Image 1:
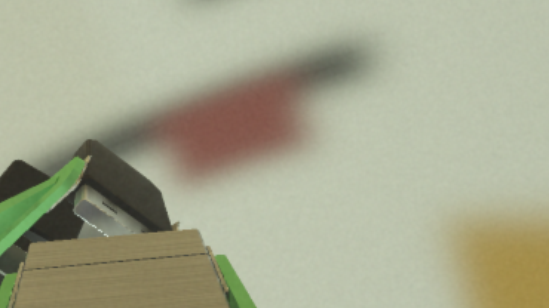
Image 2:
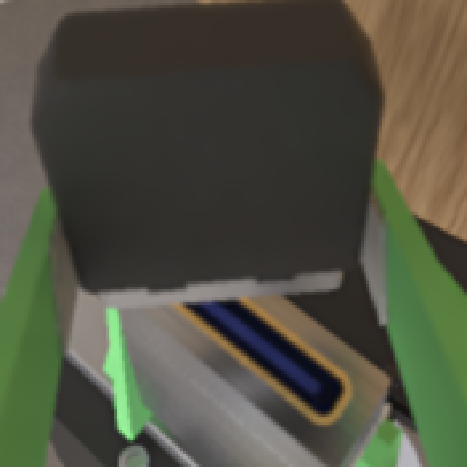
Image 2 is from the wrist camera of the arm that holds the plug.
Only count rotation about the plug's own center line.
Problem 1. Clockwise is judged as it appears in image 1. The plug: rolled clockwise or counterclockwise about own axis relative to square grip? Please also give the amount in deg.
0°
